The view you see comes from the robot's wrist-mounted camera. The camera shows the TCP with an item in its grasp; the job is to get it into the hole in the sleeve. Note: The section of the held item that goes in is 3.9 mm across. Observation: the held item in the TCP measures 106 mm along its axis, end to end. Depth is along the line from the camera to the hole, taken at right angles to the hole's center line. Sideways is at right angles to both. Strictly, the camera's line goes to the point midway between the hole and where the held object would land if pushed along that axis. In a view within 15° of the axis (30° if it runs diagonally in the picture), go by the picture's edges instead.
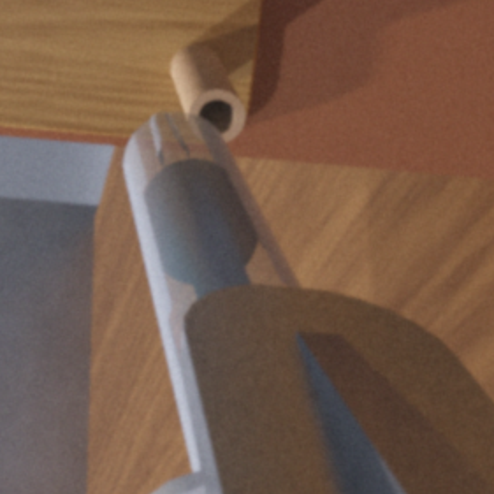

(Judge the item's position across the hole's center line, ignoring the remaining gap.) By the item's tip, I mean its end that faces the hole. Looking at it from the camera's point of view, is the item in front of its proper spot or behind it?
front
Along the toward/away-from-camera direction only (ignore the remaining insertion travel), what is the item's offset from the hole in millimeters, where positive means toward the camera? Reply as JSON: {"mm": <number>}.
{"mm": 4.8}
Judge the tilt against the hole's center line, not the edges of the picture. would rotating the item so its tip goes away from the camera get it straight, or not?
no
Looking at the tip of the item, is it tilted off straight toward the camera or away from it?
Away
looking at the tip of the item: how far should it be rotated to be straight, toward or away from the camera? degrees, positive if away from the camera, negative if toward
-4°
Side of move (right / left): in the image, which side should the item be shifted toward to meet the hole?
Right
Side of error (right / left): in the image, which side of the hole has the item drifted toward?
Left
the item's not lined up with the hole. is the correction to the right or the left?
to the right
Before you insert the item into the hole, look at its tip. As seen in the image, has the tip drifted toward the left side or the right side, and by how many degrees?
The left side, 2 degrees
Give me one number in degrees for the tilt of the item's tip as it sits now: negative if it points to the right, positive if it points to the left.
+2°
